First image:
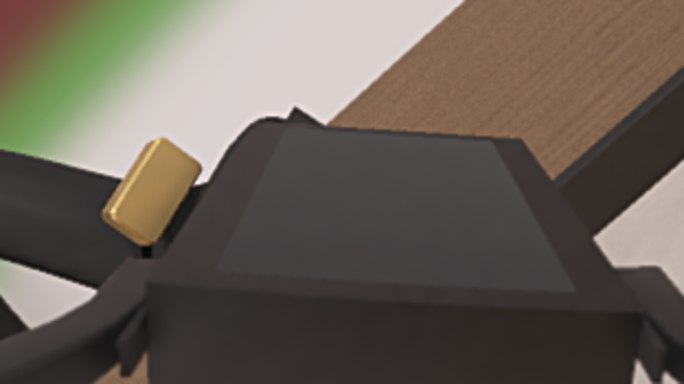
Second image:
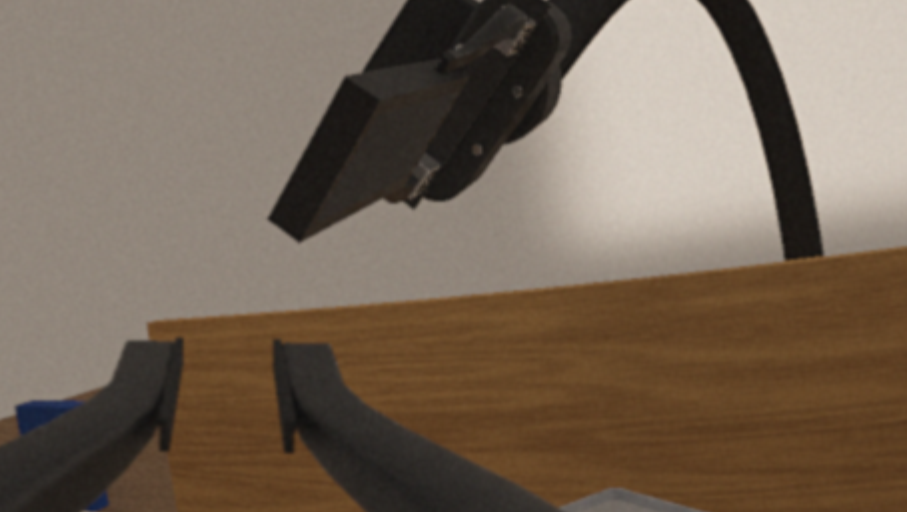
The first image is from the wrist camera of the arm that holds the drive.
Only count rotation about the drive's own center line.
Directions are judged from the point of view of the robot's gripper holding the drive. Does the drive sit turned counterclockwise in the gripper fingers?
no

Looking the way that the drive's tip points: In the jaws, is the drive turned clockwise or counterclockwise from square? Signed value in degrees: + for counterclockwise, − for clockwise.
-3

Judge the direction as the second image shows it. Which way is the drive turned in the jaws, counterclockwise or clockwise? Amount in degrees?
counterclockwise, 3°

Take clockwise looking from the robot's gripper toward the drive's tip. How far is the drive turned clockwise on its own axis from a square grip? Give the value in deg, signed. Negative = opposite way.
3
